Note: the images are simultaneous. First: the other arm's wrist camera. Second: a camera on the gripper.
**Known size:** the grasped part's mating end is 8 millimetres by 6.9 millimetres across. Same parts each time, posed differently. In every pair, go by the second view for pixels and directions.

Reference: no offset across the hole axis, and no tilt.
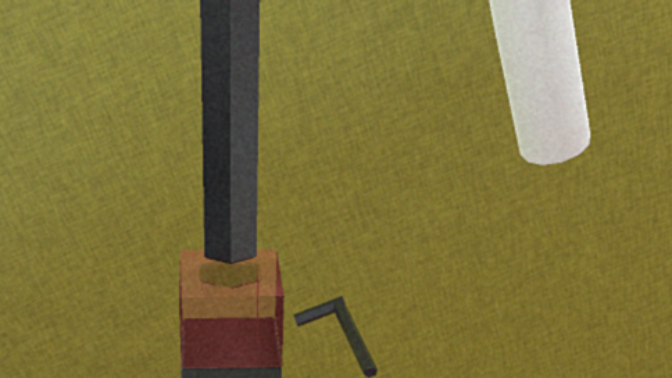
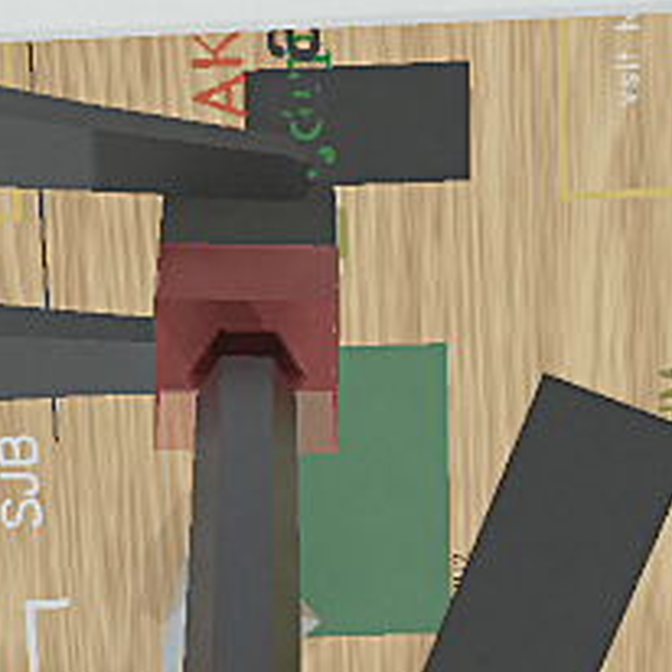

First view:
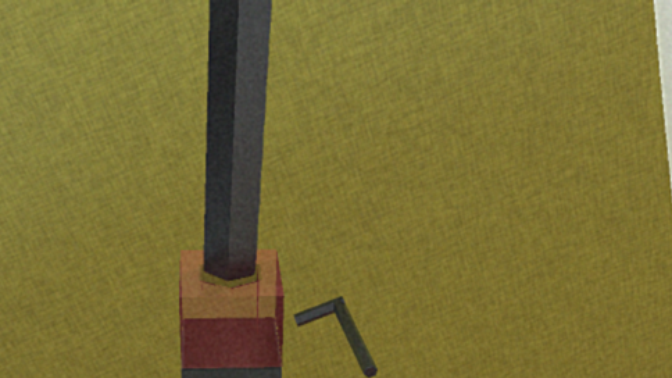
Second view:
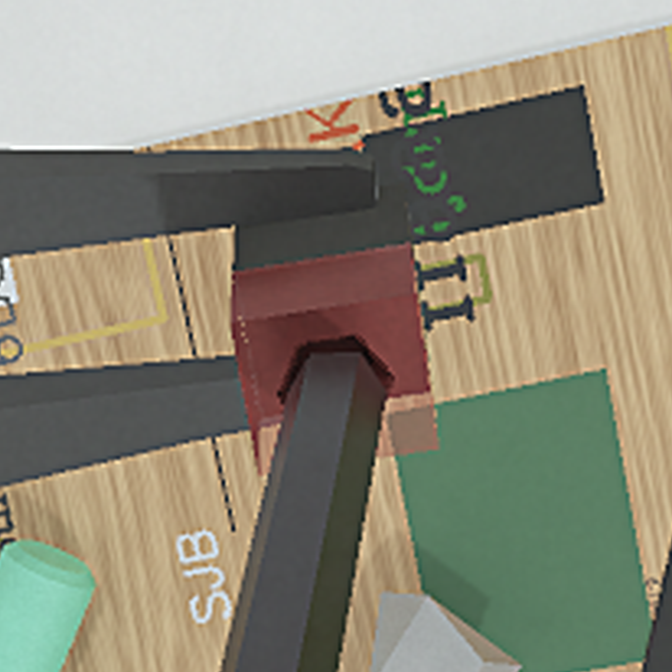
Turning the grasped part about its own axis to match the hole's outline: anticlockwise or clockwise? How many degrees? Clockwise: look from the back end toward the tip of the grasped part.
anticlockwise, 6°
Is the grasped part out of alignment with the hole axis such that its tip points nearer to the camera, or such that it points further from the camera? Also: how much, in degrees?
nearer, 3°
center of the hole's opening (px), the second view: (335, 387)

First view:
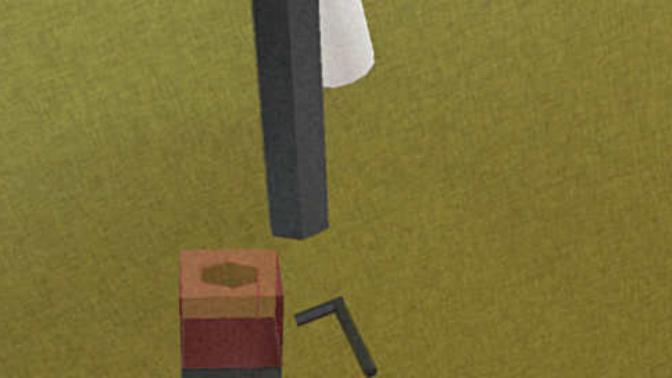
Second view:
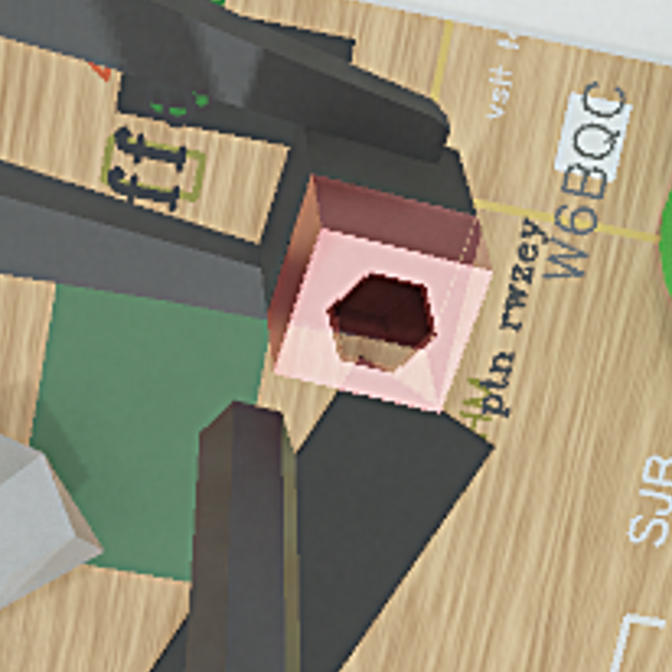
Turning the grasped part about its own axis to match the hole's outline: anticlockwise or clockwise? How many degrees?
clockwise, 2°
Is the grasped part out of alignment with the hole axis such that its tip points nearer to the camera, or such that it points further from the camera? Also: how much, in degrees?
further, 7°
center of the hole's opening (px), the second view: (382, 323)

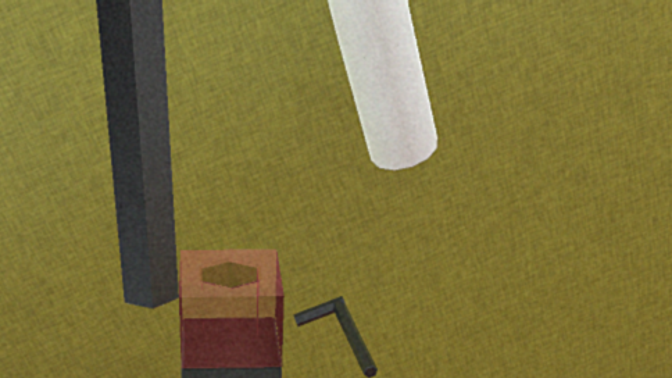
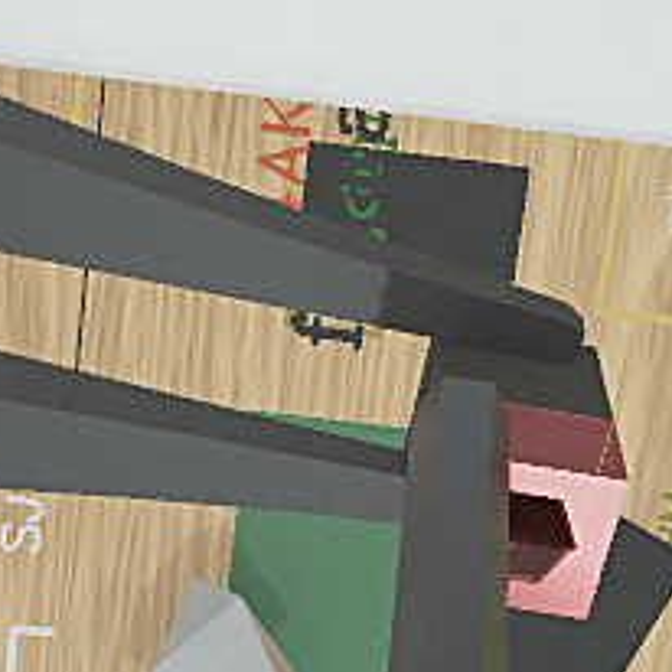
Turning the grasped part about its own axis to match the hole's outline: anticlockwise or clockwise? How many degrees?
clockwise, 6°
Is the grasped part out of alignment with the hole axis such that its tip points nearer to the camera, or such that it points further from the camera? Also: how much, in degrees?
further, 3°
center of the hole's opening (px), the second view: (521, 537)

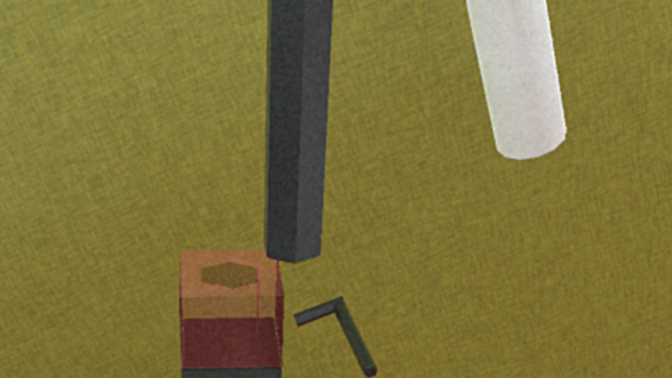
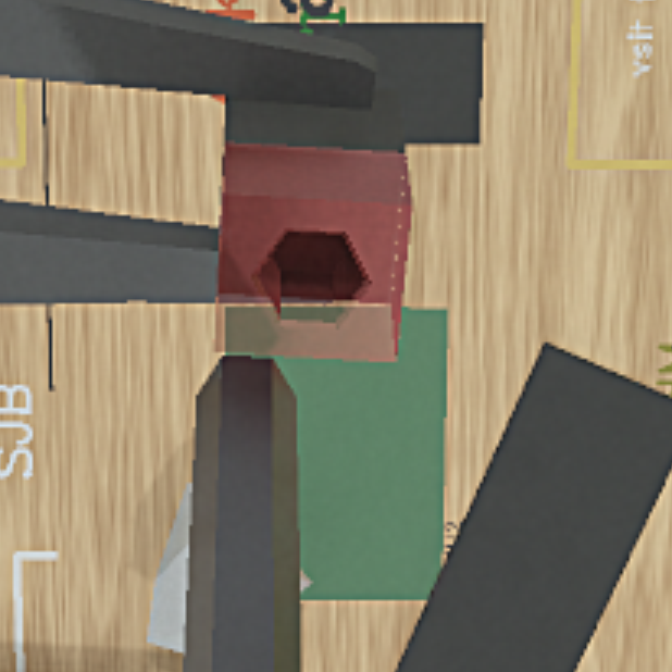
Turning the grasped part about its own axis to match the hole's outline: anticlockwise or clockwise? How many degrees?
clockwise, 3°
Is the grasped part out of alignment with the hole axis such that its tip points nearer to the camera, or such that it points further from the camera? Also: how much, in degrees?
0°
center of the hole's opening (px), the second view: (311, 280)

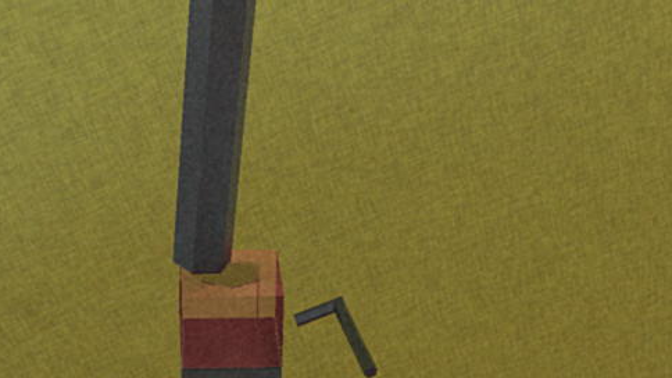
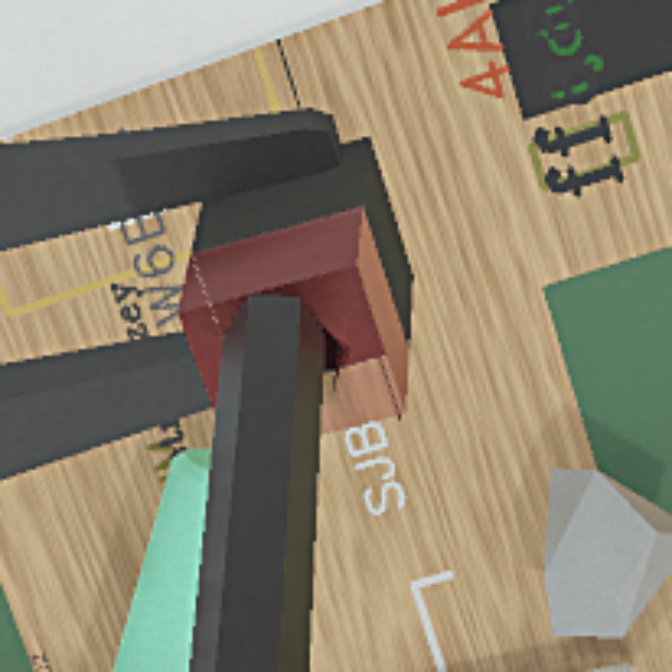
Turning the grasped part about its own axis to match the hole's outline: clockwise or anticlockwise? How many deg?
anticlockwise, 19°
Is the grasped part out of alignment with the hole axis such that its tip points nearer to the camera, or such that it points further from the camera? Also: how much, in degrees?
nearer, 5°
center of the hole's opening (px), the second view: (292, 364)
